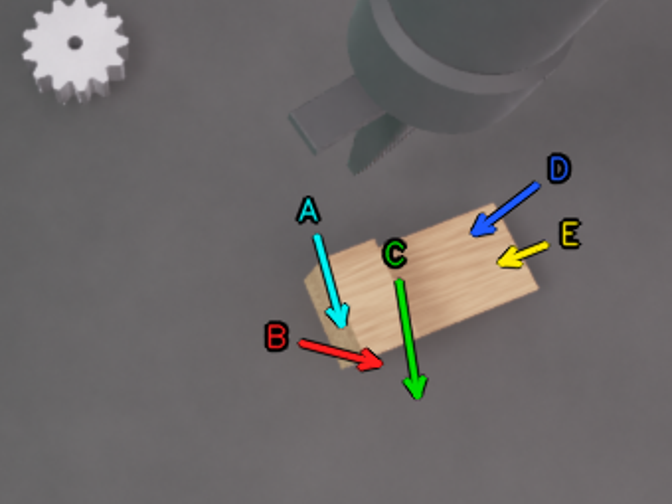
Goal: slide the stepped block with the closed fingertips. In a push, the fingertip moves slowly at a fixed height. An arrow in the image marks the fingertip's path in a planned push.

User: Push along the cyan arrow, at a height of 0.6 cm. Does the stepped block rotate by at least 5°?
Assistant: Yes
